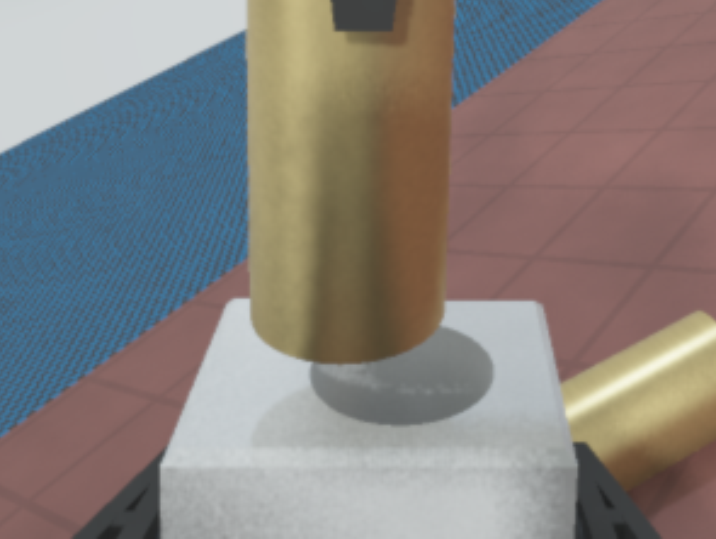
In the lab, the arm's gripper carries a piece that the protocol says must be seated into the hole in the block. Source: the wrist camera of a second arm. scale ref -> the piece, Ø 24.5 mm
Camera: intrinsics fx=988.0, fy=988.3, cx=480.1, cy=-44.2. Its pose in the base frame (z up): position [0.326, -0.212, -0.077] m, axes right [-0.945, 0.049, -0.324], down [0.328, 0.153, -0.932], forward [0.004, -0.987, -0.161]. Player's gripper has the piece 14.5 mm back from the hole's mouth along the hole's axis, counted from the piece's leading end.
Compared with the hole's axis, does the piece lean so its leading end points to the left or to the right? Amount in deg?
0 degrees
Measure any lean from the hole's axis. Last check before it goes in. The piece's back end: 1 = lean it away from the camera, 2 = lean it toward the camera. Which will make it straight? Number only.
1
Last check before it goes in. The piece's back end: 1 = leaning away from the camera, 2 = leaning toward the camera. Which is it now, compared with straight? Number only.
2
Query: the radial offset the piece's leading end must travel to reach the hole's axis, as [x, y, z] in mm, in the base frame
[-6.4, -9.8, -2.4]
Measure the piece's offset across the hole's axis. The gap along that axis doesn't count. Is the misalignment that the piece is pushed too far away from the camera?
No
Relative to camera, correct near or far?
Far
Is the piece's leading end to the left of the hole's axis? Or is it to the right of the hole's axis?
Left
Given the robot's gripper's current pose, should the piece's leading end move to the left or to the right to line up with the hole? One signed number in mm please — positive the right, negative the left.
7.3
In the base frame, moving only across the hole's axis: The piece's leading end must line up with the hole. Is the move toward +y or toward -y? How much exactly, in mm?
9.8 mm -y
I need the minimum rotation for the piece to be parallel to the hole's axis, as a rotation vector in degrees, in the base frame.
[2, 0, 1]
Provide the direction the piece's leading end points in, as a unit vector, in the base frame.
[0.36, -0.04, -0.93]
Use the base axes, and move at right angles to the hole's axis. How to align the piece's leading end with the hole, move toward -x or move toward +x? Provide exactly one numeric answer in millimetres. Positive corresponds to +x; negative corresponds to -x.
-6.4
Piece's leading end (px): [348, 306]
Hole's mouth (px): [402, 368]
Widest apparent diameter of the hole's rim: 185 px
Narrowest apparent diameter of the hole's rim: 104 px
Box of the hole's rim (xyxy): [309, 321, 494, 425]
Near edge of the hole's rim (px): [404, 425]
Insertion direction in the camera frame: [-0.03, 0.99, 0.15]
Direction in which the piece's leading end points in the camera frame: [-0.04, 0.98, 0.20]
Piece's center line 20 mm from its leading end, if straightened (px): [351, 156]
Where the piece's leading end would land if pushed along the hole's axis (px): [347, 411]
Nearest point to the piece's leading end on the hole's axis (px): [404, 271]
